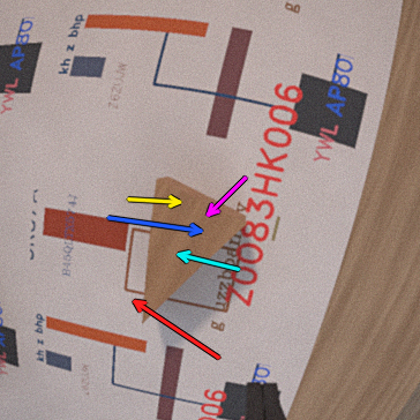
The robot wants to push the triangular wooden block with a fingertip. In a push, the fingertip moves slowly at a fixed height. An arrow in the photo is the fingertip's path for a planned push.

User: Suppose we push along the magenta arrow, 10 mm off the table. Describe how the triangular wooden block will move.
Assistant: It slides along with almost no turn.
